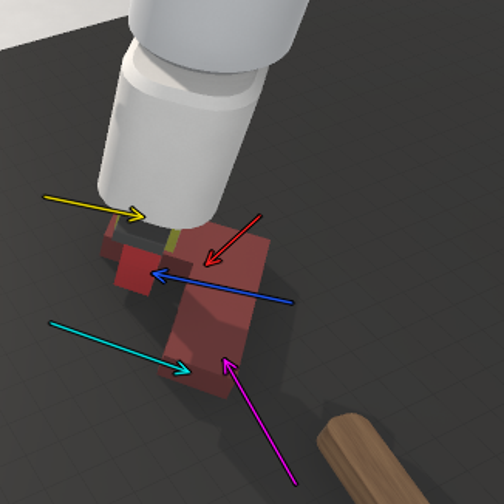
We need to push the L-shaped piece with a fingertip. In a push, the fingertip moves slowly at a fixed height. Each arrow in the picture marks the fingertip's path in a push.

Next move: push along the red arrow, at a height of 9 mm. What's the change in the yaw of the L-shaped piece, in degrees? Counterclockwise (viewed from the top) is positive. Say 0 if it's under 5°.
0
